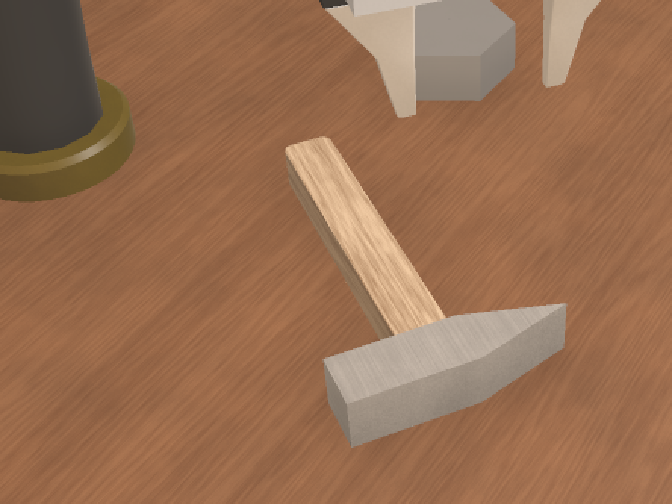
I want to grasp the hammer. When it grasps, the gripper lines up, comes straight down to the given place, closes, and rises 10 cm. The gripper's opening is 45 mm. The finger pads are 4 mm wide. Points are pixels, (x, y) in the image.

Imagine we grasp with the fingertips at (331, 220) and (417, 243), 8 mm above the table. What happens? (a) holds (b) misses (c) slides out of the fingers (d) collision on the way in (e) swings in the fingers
d
